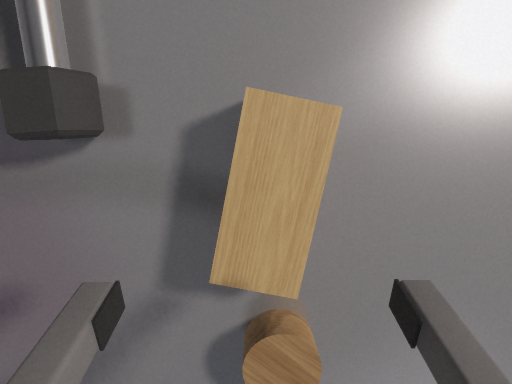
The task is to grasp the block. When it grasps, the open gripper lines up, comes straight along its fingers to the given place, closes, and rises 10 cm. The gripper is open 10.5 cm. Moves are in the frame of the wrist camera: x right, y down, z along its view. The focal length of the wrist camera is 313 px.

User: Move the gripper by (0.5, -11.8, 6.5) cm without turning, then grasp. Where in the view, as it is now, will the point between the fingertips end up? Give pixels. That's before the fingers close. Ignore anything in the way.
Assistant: (265, 60)

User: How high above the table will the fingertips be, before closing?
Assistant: 4.1 cm

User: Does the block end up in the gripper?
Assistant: No.
